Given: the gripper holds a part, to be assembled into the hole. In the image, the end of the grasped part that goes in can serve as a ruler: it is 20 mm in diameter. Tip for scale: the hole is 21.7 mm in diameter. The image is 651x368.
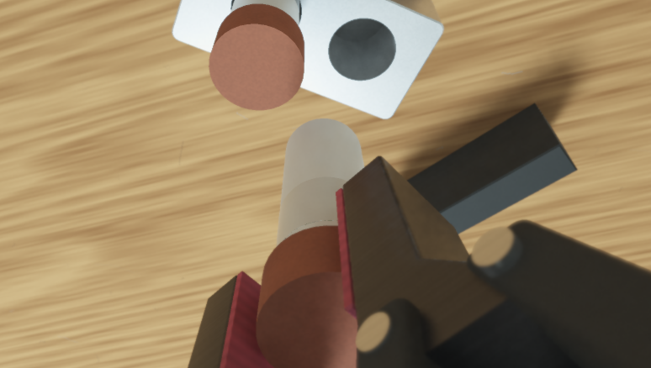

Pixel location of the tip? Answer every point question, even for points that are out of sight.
[323, 152]

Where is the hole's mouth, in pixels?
[362, 50]

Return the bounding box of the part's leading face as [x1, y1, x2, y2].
[289, 120, 356, 181]

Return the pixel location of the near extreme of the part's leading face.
[319, 120]

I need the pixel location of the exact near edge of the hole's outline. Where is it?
[359, 18]

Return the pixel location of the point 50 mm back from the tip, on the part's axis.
[328, 263]

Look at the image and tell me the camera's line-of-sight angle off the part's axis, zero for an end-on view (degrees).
24.8 degrees

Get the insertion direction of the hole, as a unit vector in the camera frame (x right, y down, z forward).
[0.00, -0.61, 0.79]

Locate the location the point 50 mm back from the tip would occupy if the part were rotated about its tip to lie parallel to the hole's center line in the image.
[327, 298]

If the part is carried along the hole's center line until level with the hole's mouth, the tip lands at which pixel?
[321, 74]

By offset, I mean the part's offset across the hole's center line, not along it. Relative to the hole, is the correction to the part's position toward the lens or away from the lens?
Toward the lens

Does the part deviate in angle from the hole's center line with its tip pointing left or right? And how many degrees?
Left, 1.2 degrees

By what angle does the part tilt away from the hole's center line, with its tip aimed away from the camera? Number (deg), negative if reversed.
10.4

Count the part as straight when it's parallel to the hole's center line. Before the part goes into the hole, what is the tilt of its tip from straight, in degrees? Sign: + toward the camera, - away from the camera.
-10.4°
